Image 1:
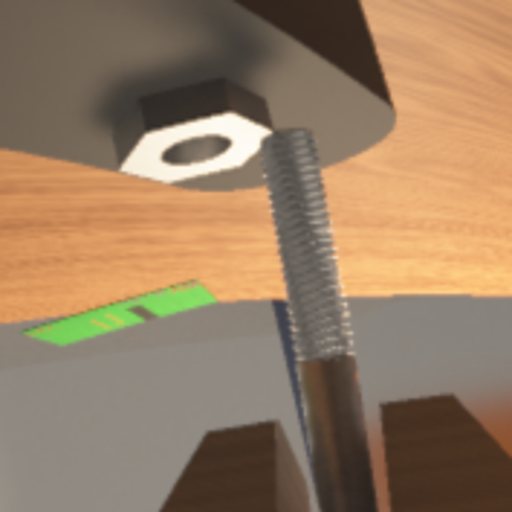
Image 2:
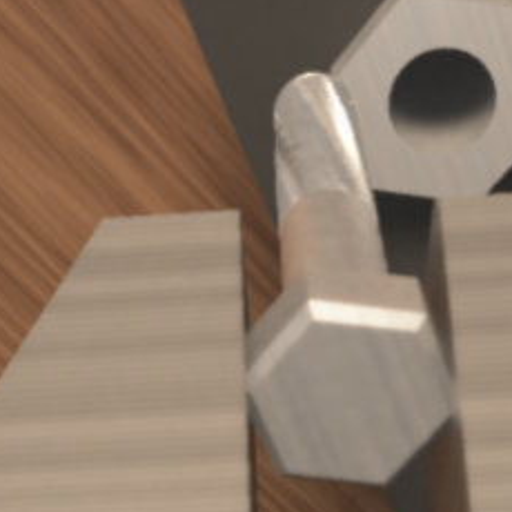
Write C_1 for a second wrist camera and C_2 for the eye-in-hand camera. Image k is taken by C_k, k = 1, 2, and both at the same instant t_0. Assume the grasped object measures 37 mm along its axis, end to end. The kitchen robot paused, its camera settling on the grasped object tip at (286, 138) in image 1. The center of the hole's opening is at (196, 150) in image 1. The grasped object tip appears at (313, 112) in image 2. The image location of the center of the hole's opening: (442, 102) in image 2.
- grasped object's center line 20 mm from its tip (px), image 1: (326, 364)
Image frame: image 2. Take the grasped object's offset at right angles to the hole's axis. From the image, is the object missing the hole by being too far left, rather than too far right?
Yes
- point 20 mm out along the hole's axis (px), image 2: (461, 226)
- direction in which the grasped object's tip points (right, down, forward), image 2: [0.03, -0.56, 0.83]
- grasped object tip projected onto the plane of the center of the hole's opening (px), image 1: (283, 125)
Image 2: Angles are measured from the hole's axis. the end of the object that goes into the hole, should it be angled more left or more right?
right
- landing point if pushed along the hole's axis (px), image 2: (314, 106)
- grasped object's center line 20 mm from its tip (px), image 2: (329, 237)
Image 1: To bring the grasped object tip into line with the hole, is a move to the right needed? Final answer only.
no
